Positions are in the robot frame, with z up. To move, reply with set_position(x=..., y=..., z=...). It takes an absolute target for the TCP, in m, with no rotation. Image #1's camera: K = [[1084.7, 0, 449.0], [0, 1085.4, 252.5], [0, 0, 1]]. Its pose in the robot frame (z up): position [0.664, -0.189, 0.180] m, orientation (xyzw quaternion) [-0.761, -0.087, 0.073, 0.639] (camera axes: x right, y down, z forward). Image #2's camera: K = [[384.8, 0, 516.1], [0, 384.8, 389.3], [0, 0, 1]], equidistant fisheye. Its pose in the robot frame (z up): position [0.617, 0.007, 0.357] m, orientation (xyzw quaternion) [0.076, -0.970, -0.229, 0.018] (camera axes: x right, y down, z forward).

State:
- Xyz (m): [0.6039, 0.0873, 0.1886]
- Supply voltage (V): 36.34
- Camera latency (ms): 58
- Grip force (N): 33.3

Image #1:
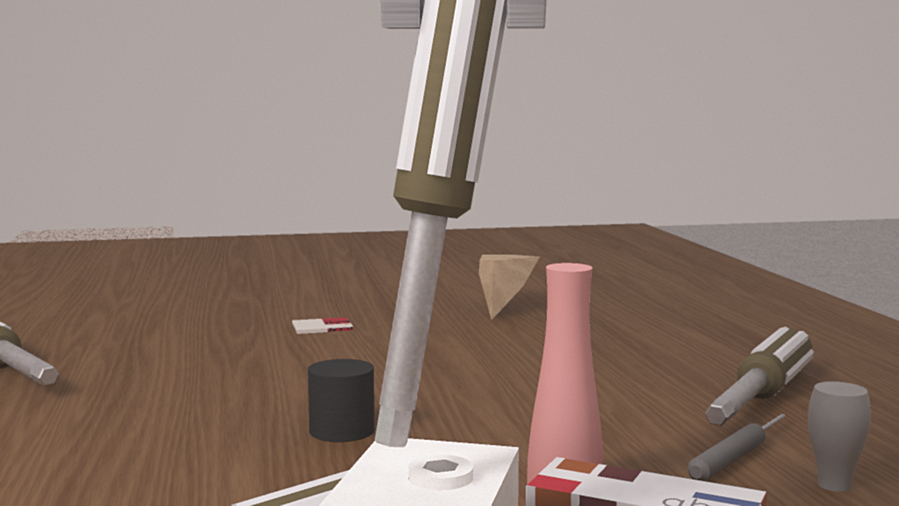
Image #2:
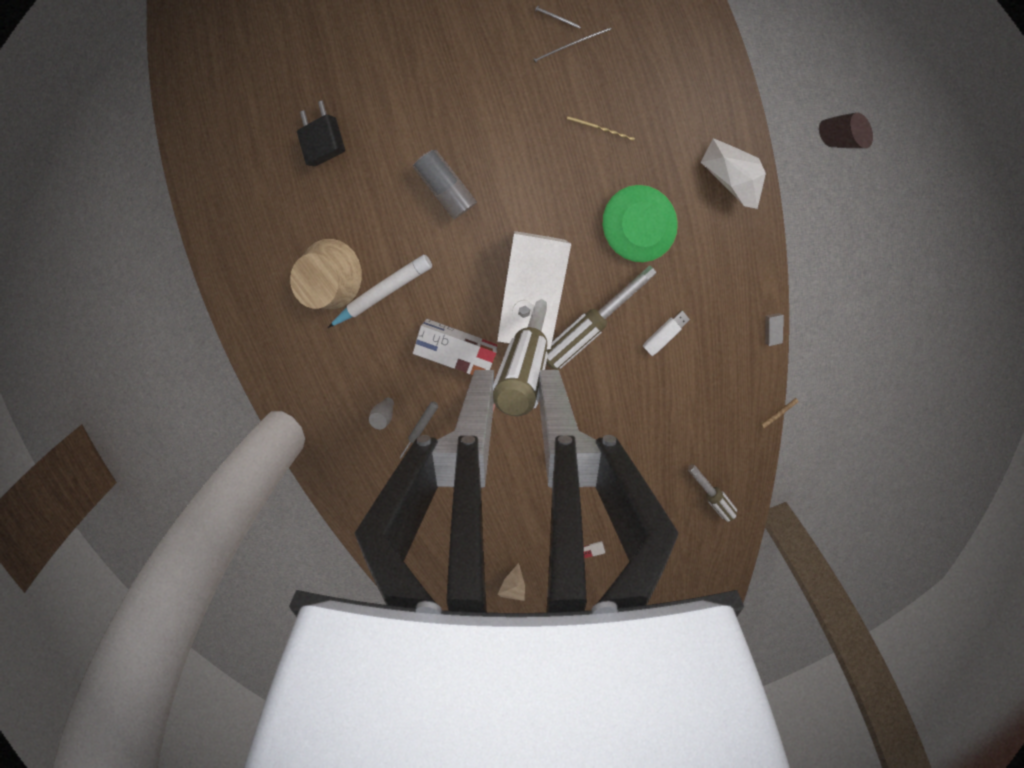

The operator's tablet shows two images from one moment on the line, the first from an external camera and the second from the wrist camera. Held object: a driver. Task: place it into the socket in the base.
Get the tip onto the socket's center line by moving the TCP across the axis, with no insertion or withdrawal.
set_position(x=0.6150, y=0.0973, z=0.1886)
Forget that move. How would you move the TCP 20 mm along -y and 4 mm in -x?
set_position(x=0.5999, y=0.0673, z=0.1886)
